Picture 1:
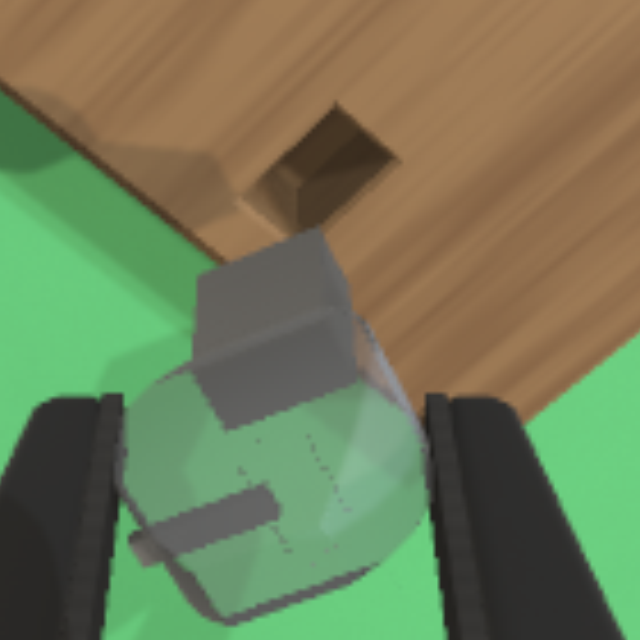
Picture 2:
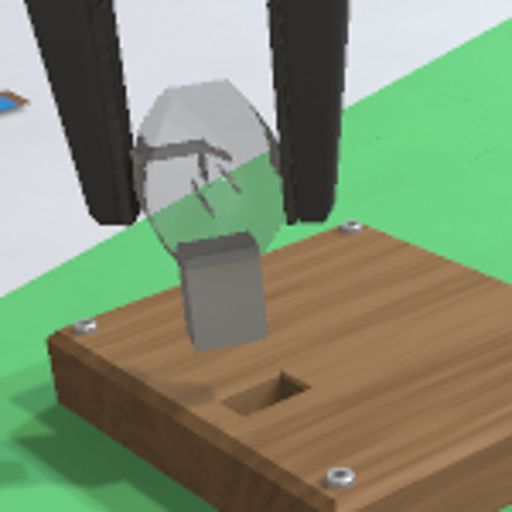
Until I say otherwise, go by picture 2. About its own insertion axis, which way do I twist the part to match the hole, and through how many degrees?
Counterclockwise, through 22 degrees.

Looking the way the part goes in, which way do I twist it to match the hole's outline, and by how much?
Counterclockwise, 22°

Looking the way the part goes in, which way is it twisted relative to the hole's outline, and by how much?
Clockwise, 22°

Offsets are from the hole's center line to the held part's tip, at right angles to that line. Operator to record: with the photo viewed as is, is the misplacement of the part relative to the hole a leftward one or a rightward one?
Leftward

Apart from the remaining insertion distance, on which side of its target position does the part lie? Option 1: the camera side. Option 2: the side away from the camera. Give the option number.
1

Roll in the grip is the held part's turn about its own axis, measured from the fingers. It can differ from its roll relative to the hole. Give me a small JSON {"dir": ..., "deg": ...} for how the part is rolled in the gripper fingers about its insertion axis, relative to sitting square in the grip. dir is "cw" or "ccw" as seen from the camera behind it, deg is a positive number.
{"dir": "ccw", "deg": 25}

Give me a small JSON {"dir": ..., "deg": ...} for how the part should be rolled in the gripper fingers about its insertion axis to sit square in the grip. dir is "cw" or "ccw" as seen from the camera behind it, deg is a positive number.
{"dir": "cw", "deg": 25}

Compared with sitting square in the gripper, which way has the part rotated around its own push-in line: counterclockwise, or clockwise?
It has rotated counterclockwise, by 25 degrees.
